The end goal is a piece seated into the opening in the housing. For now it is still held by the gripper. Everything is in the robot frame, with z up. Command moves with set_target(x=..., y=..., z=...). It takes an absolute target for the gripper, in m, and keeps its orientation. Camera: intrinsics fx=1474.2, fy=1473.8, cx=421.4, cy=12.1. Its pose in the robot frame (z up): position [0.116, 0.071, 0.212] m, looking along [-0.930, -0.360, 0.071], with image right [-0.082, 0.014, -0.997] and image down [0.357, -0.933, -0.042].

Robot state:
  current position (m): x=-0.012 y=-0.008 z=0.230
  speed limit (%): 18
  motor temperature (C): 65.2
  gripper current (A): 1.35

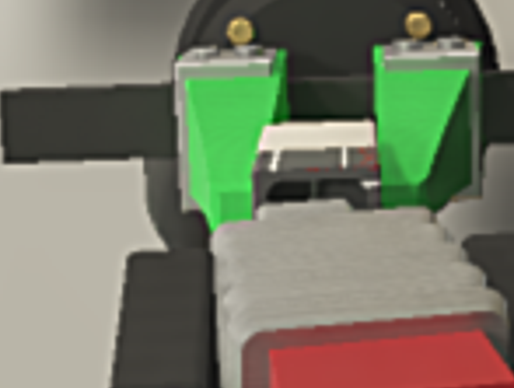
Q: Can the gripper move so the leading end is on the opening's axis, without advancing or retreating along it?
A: set_target(x=-0.012, y=-0.009, z=0.229)
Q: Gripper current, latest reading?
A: 1.35 A
